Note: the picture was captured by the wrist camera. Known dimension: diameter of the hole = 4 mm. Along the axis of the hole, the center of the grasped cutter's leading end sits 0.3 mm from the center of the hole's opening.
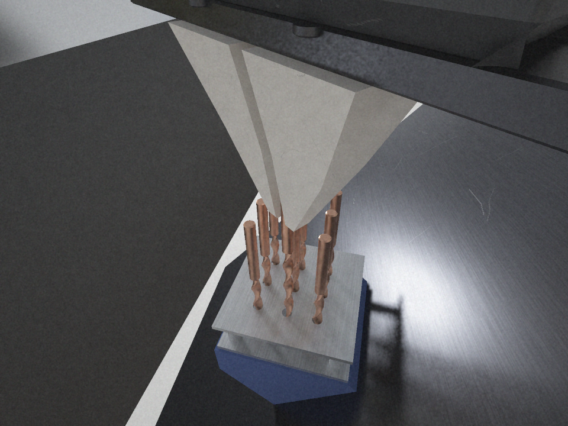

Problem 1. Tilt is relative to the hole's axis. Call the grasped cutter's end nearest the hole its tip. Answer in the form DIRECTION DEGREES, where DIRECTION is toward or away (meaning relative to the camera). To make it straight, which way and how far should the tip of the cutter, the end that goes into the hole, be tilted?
away 5.1
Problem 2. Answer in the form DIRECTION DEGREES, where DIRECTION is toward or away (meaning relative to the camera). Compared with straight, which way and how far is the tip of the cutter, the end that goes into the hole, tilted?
toward 5.1
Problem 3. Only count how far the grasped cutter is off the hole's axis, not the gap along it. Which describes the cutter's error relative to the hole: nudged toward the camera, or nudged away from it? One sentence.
It's nudged toward the camera.
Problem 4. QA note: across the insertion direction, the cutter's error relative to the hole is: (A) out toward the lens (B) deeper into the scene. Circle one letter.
A
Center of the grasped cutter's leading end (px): (288, 313)
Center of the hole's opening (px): (287, 312)
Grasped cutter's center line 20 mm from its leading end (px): (288, 276)
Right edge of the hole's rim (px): (292, 312)
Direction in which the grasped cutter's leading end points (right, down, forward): [0.01, 0.83, 0.56]
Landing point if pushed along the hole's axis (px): (288, 314)
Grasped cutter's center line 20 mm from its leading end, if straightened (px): (288, 280)
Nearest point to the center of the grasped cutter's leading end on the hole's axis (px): (287, 312)
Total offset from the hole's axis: 1 mm
